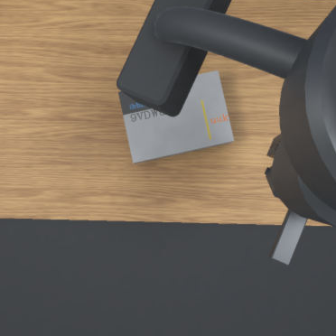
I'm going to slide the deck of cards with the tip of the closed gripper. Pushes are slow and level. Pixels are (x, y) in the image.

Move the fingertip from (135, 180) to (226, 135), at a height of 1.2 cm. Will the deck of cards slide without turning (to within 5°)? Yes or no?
No

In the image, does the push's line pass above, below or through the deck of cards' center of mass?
Below it

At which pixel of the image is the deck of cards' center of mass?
(176, 117)

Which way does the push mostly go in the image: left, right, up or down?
right
